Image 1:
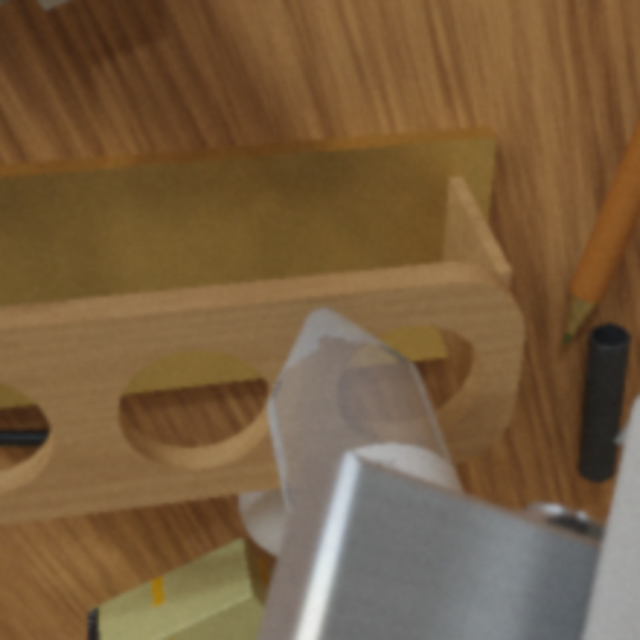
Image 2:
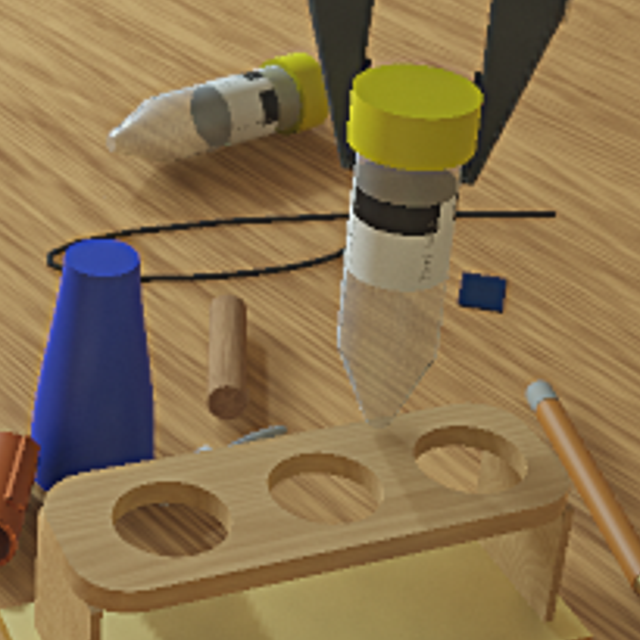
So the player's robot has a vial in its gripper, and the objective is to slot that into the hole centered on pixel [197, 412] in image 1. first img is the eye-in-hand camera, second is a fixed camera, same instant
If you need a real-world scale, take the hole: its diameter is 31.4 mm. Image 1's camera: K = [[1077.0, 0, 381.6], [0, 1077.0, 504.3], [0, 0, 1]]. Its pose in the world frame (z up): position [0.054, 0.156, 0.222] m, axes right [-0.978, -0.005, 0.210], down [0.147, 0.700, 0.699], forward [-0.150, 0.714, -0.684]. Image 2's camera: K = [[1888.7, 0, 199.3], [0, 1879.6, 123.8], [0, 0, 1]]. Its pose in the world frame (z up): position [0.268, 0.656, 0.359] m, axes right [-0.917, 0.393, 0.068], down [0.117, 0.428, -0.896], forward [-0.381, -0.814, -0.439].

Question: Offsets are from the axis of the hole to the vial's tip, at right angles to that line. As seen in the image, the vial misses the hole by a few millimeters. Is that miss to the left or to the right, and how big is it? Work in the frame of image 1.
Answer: To the right, 27.9 mm
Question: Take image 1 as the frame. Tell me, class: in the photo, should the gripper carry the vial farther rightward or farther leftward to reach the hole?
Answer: It should carry it farther leftward.
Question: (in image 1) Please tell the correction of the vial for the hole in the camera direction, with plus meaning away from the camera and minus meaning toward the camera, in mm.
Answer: +17.5 mm
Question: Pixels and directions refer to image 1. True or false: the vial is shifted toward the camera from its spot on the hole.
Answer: True
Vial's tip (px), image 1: (323, 323)
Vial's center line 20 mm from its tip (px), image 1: (341, 388)
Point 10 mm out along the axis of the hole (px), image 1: (201, 445)
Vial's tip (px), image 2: (377, 421)
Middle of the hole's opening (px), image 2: (325, 487)
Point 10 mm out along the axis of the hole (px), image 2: (329, 457)
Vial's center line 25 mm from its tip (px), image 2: (386, 346)
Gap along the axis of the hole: 2.6 mm
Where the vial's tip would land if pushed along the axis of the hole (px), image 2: (376, 428)
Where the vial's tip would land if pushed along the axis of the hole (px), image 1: (321, 315)
